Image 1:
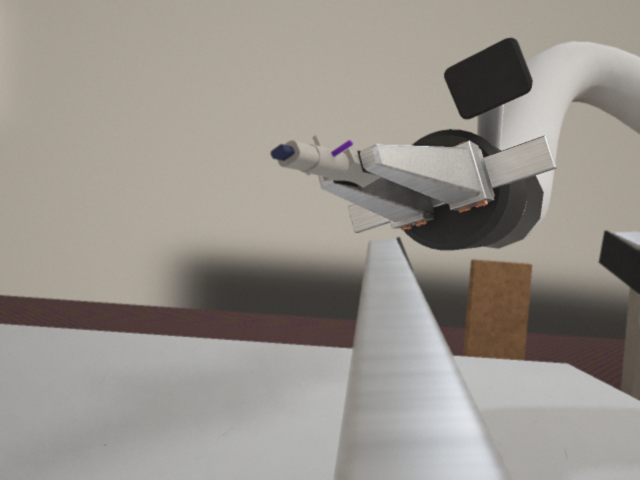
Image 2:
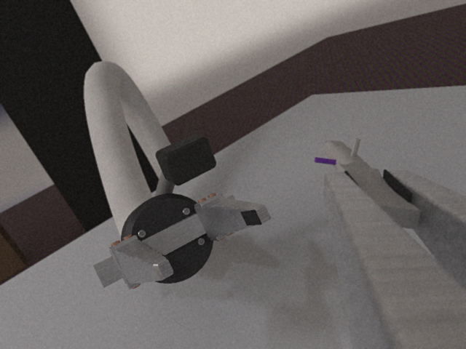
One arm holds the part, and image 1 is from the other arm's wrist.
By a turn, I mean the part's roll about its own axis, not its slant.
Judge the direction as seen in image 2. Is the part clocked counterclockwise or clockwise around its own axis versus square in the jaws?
clockwise

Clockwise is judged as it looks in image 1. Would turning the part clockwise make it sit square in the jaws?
yes

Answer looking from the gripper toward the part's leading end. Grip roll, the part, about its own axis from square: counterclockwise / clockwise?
clockwise
